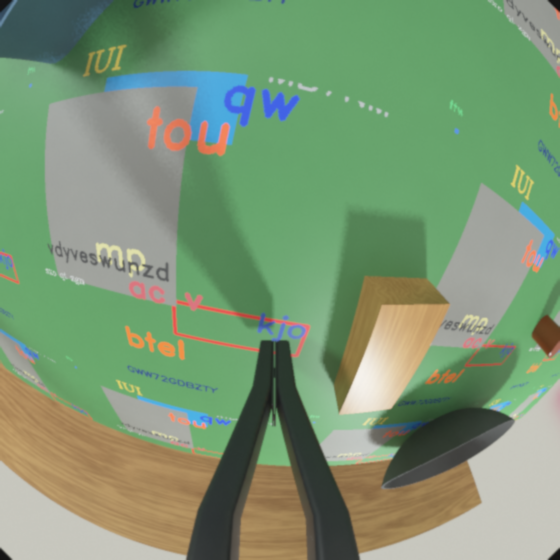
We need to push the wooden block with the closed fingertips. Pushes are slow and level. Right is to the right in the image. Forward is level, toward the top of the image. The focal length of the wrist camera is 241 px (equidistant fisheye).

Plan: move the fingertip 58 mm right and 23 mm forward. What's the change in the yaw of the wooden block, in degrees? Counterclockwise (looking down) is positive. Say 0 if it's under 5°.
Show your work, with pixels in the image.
The push goes from (274, 354) to (391, 316).
In the image, it goes mostly right.
The center of mass is at (382, 355).
The push's line passes above the center of mass.
Pushing right, above the center of mass, turns it clockwise.
Answer: -26
